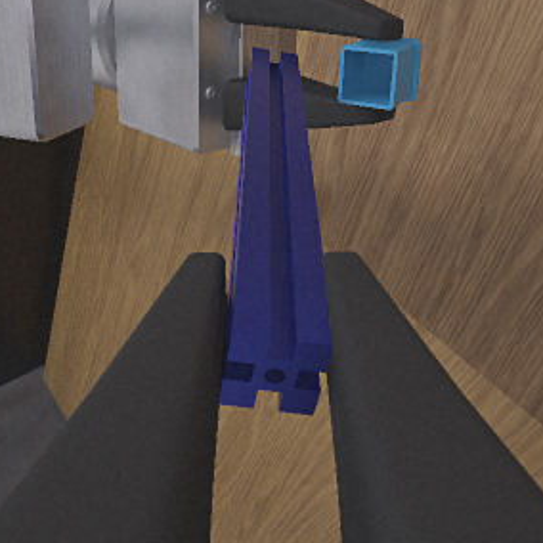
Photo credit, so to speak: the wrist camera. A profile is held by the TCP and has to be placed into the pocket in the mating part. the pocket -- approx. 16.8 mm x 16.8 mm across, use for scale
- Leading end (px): (271, 71)
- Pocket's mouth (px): (366, 77)
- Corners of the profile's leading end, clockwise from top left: (252, 46), (297, 54), (289, 95), (245, 88)
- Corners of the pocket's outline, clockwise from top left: (344, 49), (393, 54), (389, 106), (341, 99)
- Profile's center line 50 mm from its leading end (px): (272, 139)
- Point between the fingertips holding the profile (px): (273, 280)
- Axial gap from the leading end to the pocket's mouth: 10.7 mm
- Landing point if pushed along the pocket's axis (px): (285, 67)
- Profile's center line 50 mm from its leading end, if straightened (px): (182, 99)
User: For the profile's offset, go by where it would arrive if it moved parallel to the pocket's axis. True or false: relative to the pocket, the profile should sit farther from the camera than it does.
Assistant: False
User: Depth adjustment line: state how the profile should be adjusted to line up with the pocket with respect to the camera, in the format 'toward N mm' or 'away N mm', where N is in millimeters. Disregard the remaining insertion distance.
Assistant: toward 27.0 mm
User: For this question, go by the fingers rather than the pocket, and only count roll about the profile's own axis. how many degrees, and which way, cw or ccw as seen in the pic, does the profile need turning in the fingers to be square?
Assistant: 11° ccw
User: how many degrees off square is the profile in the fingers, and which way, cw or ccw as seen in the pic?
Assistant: 11° cw
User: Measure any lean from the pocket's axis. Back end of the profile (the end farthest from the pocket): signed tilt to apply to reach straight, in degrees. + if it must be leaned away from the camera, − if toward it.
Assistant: 22°
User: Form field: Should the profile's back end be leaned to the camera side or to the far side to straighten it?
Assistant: The back end should be leaned 22° to the far side.
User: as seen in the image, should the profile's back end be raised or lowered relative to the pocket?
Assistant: it should be raised.
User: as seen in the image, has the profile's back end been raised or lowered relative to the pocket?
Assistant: it's been lowered.
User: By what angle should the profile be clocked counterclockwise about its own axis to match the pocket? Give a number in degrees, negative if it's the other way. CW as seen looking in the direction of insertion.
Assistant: 11
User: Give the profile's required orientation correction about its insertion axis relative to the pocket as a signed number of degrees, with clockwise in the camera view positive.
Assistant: -11°
